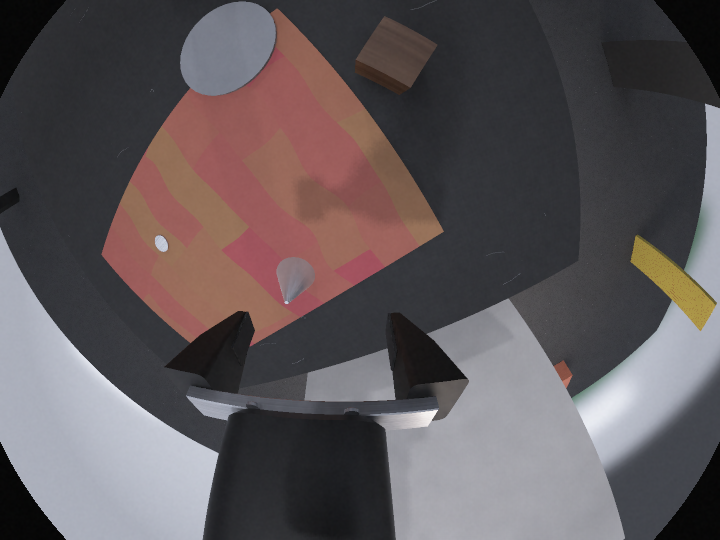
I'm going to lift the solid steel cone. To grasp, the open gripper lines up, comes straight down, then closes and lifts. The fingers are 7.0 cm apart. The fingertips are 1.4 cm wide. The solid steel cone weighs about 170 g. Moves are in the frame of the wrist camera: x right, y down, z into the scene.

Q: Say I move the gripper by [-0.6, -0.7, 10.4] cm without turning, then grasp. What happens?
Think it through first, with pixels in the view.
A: Open fingertips: [292, 291] and [367, 291]
Their height above the table: 2.9 cm
Way in: a finger hits the solid steel cone at [288, 303].
Answer: A finger hits the solid steel cone on the way in.

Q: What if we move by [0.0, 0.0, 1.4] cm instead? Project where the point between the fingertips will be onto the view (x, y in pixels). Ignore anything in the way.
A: [321, 318]

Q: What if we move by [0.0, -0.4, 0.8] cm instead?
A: [319, 312]
